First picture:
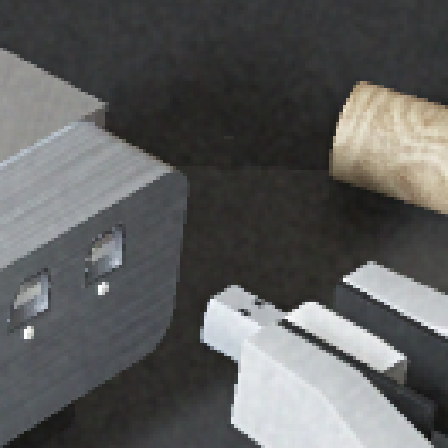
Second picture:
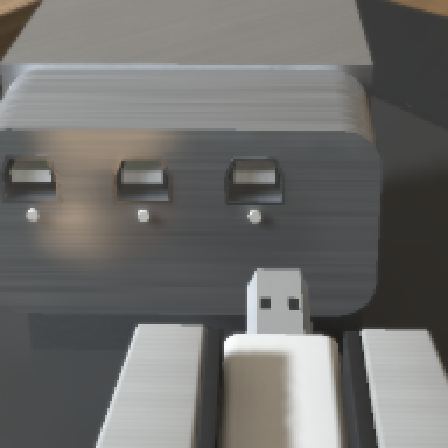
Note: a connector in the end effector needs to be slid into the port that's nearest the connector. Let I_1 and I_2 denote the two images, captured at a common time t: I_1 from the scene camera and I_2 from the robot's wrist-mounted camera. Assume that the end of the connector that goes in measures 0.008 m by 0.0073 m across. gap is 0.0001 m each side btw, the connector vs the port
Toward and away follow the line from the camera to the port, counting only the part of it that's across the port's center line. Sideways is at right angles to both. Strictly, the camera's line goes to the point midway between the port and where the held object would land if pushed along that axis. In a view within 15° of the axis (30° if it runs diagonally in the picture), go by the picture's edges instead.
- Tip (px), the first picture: (219, 310)
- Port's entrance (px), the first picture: (105, 254)
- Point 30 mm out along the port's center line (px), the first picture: (259, 341)
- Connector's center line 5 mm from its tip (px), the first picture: (245, 325)
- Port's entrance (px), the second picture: (254, 181)
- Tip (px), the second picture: (277, 290)
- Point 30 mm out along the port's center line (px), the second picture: (251, 348)
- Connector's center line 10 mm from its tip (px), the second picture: (279, 357)
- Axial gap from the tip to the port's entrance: 19.9 mm
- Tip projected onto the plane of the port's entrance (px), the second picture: (275, 189)
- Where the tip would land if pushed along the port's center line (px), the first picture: (118, 253)
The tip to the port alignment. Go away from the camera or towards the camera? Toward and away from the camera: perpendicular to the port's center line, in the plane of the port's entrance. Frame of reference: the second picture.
Towards
